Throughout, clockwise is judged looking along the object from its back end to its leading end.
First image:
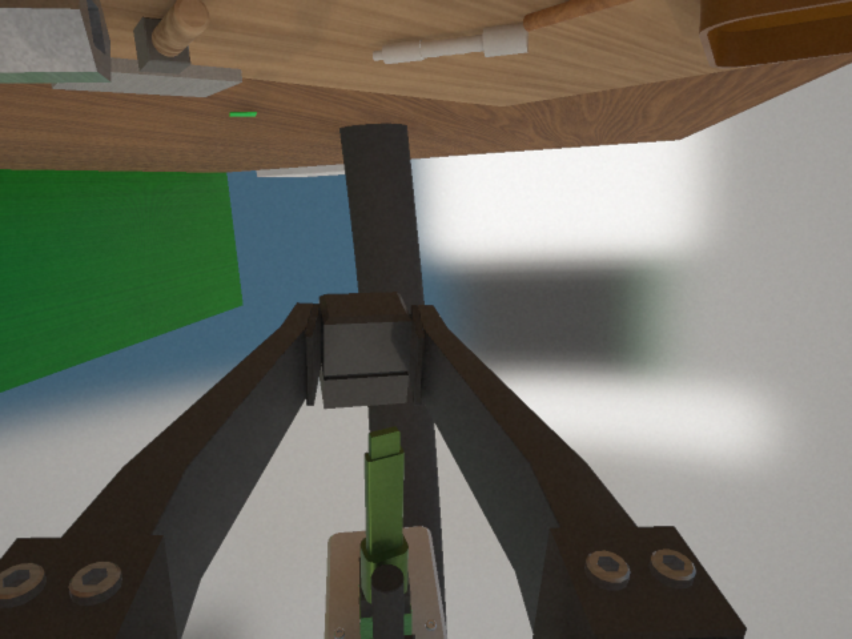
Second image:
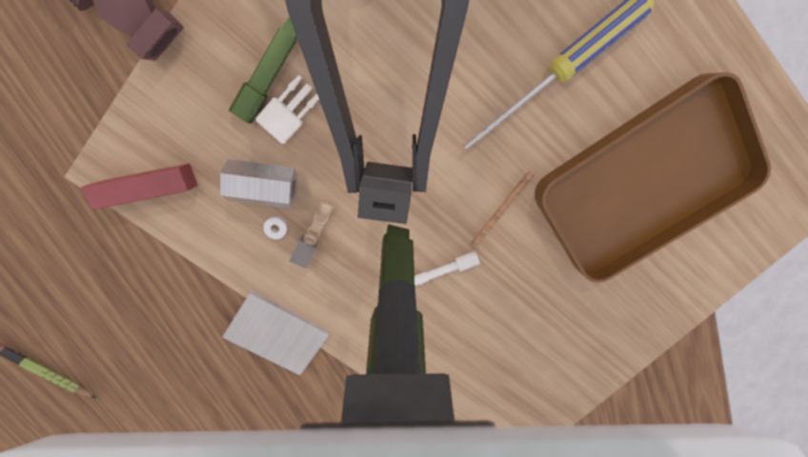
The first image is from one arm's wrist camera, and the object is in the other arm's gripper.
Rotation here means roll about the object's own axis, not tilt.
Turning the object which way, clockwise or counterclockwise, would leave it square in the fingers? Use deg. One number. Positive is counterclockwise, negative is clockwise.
17
